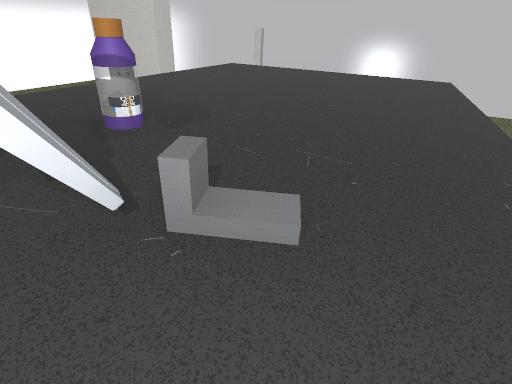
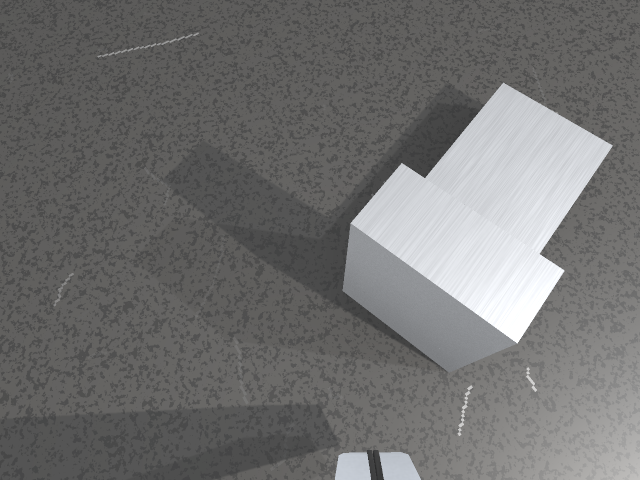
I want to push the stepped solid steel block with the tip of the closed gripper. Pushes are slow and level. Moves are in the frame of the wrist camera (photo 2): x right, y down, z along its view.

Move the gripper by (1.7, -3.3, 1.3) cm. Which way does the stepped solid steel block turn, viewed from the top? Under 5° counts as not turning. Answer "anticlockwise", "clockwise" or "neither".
neither

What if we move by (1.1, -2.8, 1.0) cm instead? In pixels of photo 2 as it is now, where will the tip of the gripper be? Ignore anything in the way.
(413, 329)

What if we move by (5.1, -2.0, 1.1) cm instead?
(577, 361)
